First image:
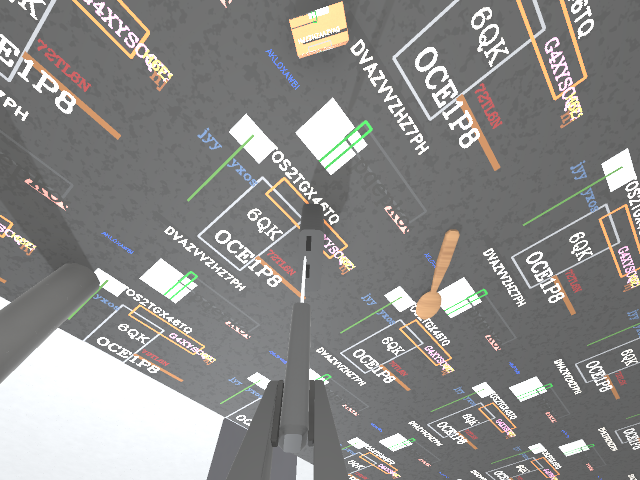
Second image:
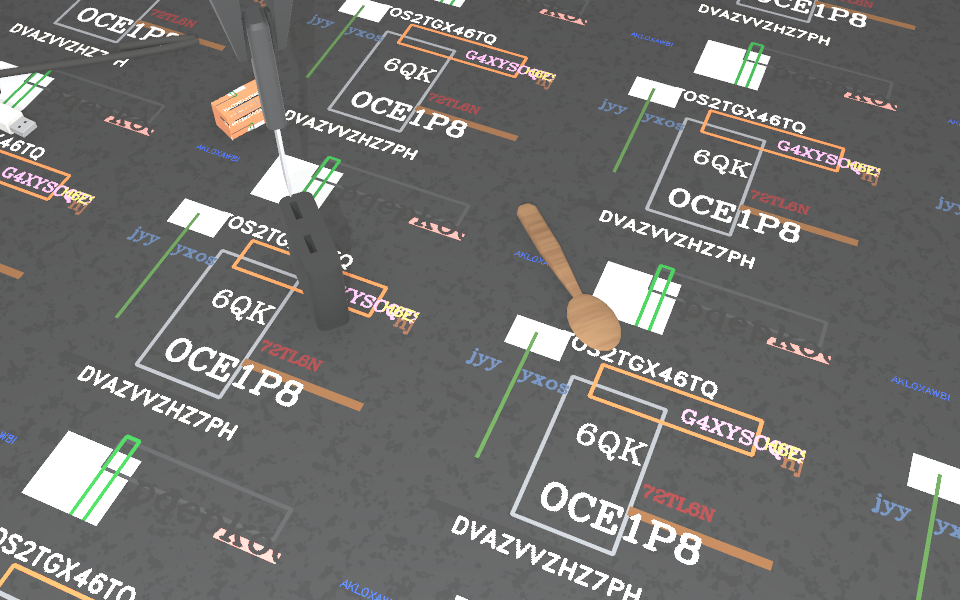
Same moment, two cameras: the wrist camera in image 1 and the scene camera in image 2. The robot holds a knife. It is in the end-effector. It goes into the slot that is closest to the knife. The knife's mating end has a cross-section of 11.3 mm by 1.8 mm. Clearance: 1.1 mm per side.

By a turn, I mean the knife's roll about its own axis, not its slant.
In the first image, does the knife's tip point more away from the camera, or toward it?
away

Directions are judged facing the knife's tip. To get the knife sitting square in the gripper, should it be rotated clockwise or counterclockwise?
clockwise

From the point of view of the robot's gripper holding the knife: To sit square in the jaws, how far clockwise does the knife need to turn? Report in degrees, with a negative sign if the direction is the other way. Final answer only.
-7
